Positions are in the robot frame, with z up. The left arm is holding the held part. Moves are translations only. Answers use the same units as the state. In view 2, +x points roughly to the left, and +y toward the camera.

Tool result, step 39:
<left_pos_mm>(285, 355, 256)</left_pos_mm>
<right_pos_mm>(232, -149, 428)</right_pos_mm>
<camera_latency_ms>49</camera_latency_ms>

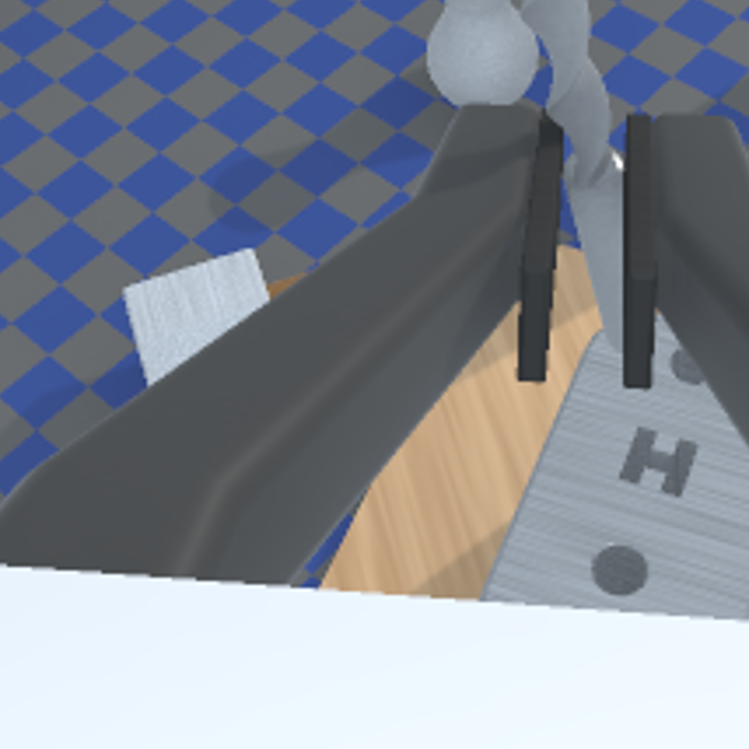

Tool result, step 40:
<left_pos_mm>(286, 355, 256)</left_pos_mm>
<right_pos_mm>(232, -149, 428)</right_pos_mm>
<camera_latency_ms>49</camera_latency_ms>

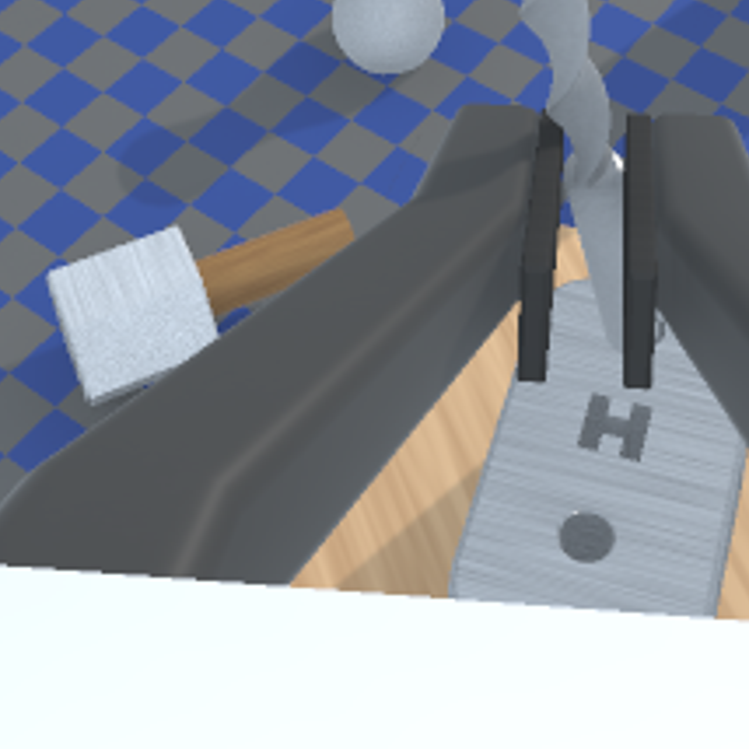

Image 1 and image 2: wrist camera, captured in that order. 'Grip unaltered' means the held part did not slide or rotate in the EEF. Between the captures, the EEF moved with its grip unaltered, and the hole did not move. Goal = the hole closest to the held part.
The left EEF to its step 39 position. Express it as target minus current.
(-1, 0, 0)

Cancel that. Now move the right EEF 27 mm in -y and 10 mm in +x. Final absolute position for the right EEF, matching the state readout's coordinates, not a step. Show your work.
Now at (232, -149, 428)
Move by (10, -27, 0)
x: 232 + 10 = 242
y: -149 - 27 = -176
z: 428 + 0 = 428
So: (242, -176, 428)

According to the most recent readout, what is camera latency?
49 ms

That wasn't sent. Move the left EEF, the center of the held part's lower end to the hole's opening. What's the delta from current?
(4, -1, -46)
